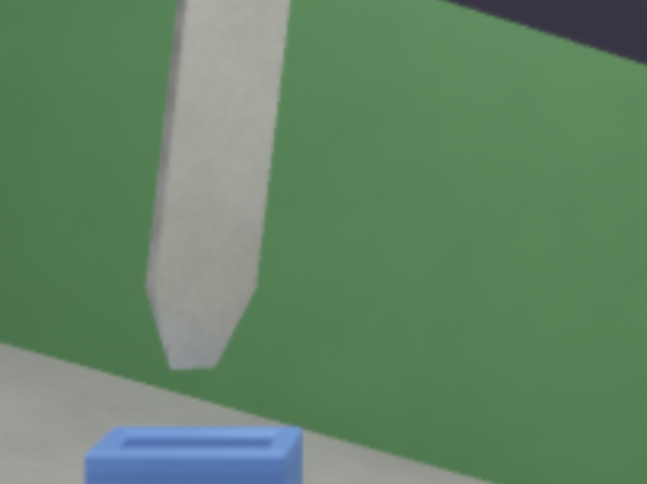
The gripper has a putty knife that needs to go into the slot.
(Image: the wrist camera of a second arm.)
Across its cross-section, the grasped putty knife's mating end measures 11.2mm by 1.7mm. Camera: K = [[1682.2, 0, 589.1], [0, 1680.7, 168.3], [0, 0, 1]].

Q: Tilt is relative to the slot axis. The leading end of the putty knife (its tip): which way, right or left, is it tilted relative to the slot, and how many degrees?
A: Left, 8°

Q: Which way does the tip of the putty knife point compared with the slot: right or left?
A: Left

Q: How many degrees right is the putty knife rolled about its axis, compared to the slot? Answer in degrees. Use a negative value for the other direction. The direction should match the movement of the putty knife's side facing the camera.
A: 43

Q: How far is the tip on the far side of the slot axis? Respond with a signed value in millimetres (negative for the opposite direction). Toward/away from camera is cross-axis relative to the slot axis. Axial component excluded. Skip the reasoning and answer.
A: 2.3

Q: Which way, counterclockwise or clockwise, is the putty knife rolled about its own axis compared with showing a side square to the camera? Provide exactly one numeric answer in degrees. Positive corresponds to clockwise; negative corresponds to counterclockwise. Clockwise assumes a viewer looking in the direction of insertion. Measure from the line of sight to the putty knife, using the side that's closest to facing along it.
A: -31

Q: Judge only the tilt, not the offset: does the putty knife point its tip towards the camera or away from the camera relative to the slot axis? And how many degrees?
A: Away, 2°

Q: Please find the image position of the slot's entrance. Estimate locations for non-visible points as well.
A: [195, 438]

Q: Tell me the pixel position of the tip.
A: [192, 367]

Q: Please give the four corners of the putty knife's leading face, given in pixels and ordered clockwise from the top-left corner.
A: [169, 367], [210, 364], [215, 366], [174, 369]

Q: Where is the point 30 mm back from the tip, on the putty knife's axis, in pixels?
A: [227, 66]

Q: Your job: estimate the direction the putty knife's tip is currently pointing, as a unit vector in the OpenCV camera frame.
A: [-0.14, 0.98, 0.12]

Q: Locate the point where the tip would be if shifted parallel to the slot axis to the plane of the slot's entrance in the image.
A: [194, 432]

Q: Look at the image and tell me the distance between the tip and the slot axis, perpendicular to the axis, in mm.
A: 2.3 mm
